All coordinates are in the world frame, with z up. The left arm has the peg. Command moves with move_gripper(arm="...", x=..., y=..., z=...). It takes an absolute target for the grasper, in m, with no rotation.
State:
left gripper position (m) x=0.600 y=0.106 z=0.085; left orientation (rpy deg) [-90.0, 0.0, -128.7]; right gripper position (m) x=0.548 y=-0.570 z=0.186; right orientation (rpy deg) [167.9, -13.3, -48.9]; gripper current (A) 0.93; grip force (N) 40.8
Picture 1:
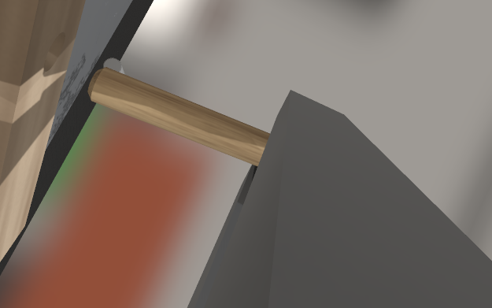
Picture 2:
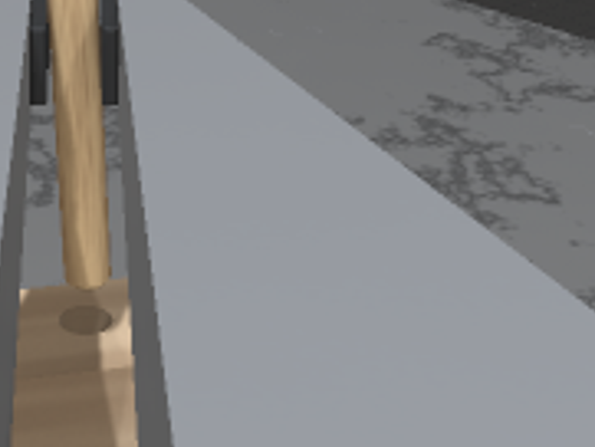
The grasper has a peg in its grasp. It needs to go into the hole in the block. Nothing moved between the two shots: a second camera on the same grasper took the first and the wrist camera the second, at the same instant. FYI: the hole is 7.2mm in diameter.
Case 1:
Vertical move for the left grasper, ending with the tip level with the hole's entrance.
move_gripper(arm="left", x=0.600, y=0.106, z=0.077)

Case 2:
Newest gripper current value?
0.93 A

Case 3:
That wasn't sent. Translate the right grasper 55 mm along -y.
move_gripper(arm="right", x=0.548, y=-0.625, z=0.186)
